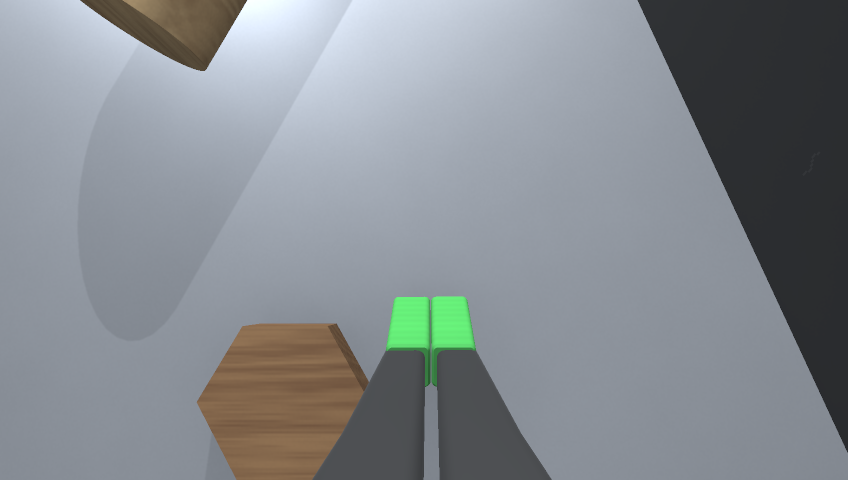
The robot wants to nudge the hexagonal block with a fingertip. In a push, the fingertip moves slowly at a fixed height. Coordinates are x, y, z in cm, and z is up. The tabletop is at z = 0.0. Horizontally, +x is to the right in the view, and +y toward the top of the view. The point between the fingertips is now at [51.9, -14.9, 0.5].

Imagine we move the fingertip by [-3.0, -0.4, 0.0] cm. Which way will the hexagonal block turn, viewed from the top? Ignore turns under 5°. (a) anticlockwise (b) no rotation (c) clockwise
a
